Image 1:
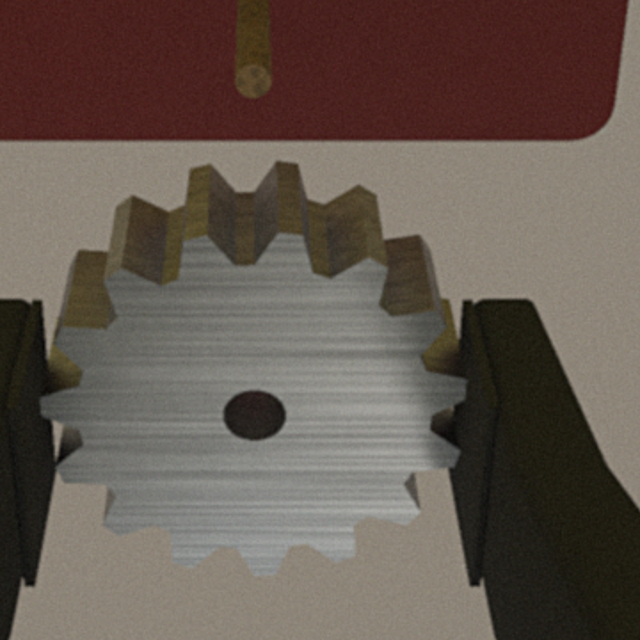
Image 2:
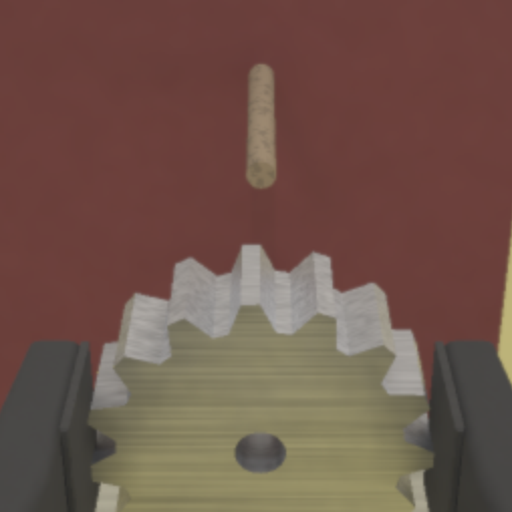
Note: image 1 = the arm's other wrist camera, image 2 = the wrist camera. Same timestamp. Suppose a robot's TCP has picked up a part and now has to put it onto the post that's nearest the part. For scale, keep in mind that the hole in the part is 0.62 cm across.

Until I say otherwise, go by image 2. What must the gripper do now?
It's lined up and straight, so slide it straight on.
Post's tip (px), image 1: (253, 81)
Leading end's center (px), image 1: (254, 333)
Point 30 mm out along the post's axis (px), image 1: (253, 178)
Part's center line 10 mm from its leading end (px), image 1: (254, 390)
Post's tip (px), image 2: (261, 175)
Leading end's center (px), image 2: (260, 385)
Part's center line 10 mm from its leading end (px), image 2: (260, 432)
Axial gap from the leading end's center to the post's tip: 64.7 mm
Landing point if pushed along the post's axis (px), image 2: (260, 175)
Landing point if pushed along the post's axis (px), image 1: (253, 81)
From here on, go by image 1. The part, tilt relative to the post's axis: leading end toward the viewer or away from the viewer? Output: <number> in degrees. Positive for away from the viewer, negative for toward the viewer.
0
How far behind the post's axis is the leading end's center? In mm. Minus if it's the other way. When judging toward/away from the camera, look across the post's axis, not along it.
0.0
